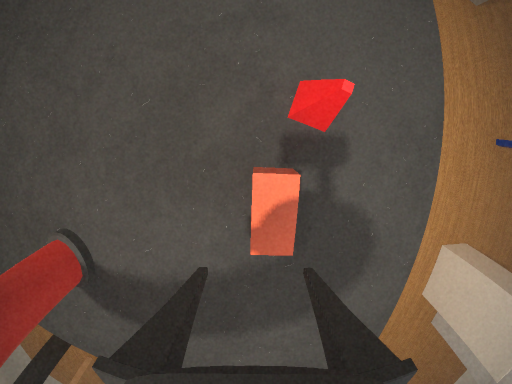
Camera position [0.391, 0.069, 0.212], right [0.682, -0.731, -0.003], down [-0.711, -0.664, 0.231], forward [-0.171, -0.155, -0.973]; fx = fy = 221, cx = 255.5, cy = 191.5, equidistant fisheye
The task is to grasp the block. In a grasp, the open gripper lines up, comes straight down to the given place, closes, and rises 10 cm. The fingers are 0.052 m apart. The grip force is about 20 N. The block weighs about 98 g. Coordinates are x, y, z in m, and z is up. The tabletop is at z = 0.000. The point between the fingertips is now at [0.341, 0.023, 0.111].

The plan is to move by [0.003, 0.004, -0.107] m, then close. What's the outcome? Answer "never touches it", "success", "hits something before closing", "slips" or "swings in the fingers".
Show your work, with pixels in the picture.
Open fingertips: [228, 204] and [281, 205]
Their height above the table: 0.005 m
Way in: a finger hits the block at [286, 219].
Answer: hits something before closing
